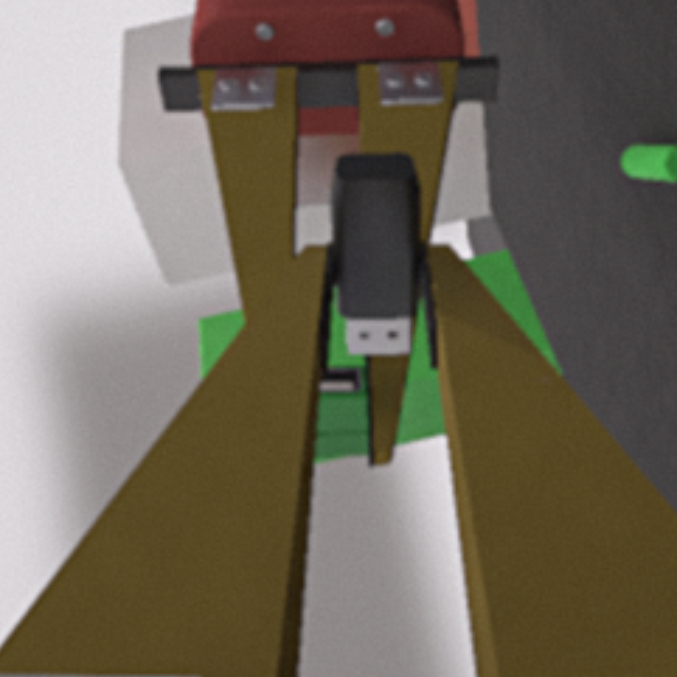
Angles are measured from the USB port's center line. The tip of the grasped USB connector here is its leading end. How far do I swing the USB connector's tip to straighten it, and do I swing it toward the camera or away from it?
2°, away from the camera

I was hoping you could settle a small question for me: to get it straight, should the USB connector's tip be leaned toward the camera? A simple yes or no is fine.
No

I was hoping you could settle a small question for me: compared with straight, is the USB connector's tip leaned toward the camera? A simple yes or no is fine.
Yes

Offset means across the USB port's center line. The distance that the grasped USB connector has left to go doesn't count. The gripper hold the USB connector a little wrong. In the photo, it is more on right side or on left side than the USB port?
Right side
